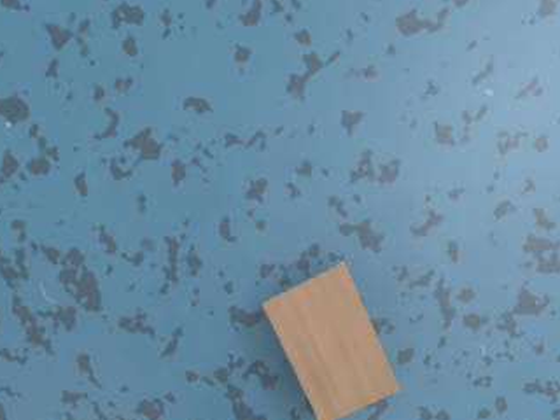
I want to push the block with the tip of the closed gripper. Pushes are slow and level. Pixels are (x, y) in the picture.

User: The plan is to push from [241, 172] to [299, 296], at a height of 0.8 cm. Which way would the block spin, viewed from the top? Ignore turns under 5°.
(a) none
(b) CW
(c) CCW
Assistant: a
